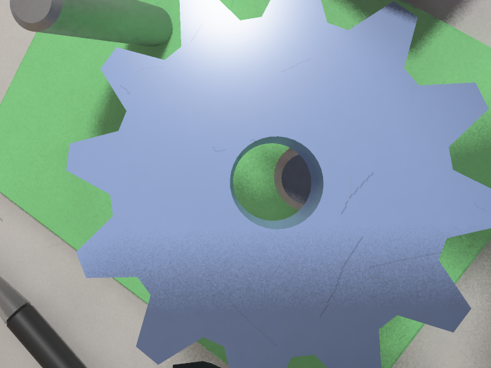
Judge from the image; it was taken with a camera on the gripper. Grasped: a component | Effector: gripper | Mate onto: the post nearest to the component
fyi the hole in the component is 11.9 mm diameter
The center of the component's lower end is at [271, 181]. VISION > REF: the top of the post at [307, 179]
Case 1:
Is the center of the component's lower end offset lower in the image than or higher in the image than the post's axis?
higher

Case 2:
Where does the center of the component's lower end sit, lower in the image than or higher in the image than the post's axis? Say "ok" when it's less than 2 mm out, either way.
ok

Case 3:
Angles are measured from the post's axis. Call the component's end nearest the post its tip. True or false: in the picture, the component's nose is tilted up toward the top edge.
False

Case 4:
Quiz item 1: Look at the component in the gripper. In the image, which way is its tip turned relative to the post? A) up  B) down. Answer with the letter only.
B
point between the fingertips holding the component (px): [217, 173]
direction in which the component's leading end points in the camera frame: [0.12, 0.09, 0.99]

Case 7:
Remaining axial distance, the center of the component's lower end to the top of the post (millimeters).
Hard to tell when looking along the axis: probably 4 to 15 mm. A look from the side would help.

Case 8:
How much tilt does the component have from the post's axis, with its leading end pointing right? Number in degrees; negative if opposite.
-12
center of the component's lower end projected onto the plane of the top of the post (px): [281, 173]
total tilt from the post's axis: 15°
